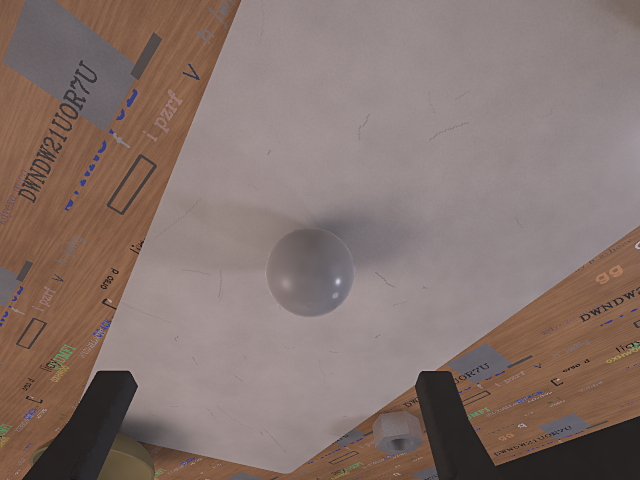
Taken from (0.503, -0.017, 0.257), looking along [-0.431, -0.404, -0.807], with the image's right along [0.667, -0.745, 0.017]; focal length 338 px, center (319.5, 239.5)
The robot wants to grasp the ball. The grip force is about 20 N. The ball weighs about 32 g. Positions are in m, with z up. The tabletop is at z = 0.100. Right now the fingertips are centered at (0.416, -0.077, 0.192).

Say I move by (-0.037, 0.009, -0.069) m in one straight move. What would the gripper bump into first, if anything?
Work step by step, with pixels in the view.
Path of the gripper's tip: (277, 378) to (233, 284)
Height above the table: 0.092 m to 0.024 m
After 0.059 m, a finger hits the ball at (338, 297).
Answer: The ball

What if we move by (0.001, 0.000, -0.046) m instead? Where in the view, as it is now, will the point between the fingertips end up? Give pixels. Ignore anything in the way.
(287, 282)

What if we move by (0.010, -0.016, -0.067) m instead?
(327, 258)
